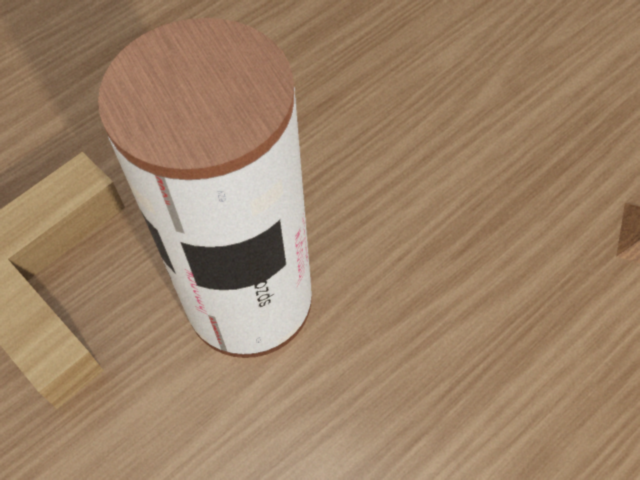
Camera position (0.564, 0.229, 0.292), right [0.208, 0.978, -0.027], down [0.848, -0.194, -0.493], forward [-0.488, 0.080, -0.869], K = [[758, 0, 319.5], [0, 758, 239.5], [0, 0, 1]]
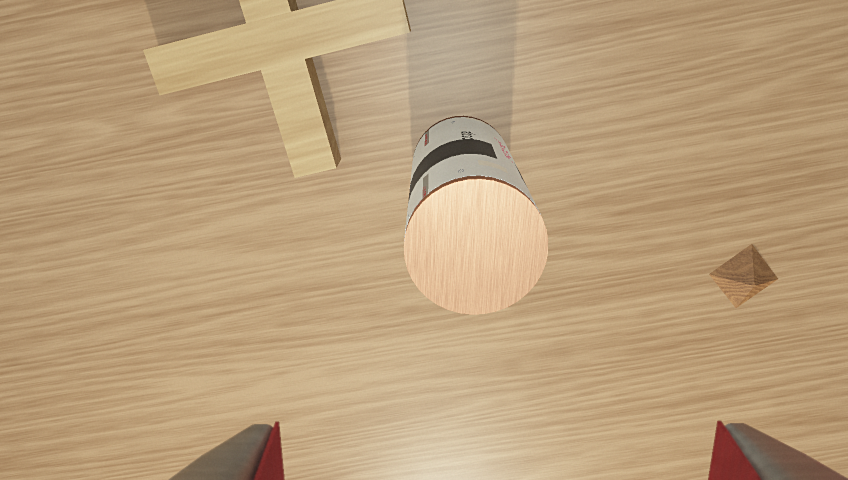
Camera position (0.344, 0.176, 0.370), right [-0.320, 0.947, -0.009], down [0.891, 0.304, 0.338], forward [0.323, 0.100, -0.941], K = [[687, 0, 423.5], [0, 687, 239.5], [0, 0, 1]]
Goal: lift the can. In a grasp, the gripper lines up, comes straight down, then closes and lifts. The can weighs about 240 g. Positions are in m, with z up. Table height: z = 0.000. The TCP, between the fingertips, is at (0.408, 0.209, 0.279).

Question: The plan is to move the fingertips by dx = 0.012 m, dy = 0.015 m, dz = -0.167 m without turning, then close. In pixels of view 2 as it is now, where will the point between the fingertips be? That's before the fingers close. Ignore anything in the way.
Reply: (482, 226)

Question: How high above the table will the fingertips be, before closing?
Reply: 0.112 m

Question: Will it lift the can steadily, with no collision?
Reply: Yes.
